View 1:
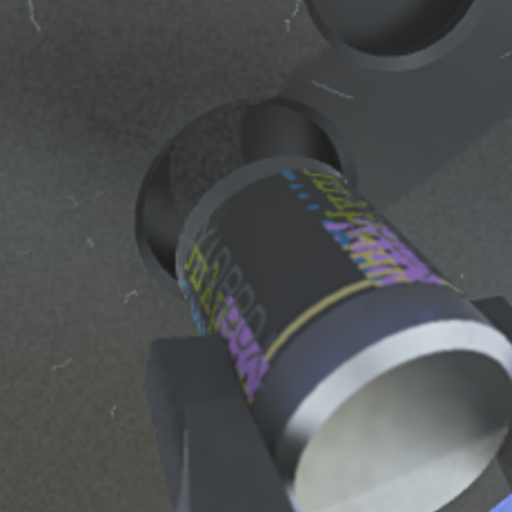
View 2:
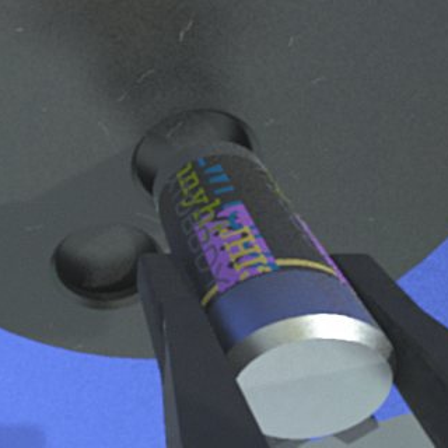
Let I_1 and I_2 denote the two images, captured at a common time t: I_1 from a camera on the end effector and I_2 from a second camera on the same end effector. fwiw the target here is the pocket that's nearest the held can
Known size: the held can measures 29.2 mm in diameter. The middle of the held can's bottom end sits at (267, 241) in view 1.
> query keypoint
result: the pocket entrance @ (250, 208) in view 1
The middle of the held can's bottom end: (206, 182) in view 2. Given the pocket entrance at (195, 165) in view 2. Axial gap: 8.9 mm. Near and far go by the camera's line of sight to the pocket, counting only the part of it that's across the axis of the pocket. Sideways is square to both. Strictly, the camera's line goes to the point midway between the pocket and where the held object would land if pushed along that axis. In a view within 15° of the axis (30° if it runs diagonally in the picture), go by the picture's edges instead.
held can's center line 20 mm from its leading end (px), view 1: (314, 309)
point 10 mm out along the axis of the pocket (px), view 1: (270, 236)
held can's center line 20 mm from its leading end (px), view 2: (236, 243)
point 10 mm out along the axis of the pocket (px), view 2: (207, 189)
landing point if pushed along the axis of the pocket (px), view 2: (196, 161)
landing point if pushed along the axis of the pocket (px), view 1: (249, 216)

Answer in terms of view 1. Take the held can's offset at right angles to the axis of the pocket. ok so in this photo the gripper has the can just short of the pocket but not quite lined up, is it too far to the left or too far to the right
too far to the left

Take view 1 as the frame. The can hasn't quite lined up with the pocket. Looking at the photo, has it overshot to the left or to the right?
It has overshot to the left.

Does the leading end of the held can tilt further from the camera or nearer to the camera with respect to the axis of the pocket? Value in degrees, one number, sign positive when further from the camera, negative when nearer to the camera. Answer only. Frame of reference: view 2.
0

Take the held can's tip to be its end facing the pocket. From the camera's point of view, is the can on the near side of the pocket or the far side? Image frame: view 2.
The near side.
